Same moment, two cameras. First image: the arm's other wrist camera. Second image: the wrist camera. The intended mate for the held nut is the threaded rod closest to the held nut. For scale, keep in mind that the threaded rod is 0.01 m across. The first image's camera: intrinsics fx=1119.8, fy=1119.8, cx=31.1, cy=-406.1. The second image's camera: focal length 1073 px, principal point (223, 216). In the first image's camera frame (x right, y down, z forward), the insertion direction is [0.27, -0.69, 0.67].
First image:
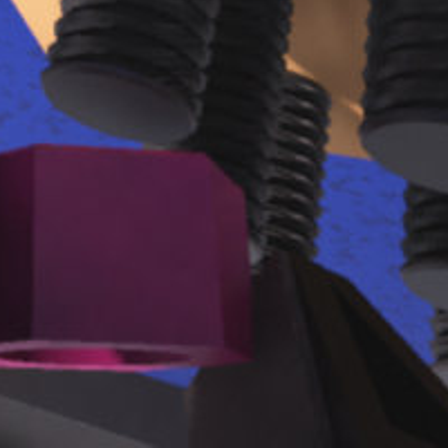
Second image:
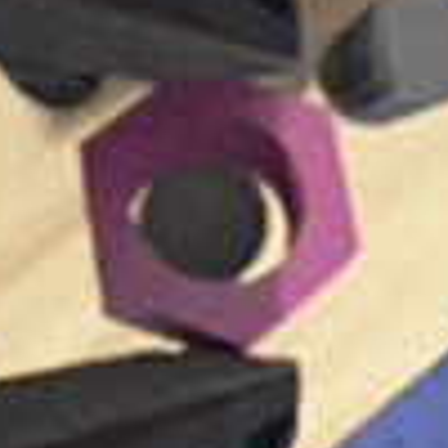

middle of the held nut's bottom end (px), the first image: (88, 178)
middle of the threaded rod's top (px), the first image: (116, 109)
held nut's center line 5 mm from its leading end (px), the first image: (90, 279)
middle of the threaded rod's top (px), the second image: (205, 221)
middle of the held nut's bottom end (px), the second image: (207, 233)
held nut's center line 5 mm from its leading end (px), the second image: (214, 213)
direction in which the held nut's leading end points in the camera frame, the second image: [-0.10, 0.28, 0.96]
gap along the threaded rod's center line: 4.3 mm
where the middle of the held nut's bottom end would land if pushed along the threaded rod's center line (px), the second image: (203, 232)
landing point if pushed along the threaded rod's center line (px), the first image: (105, 103)
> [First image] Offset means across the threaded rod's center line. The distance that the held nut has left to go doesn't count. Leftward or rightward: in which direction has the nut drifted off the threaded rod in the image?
Leftward
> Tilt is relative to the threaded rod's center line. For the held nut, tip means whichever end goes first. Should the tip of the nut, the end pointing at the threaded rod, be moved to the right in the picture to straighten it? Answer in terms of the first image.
Yes
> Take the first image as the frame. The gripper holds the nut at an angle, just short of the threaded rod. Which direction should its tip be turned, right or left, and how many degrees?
Right, 15 degrees
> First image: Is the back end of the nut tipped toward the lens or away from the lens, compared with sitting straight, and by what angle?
Away from the lens, 6°
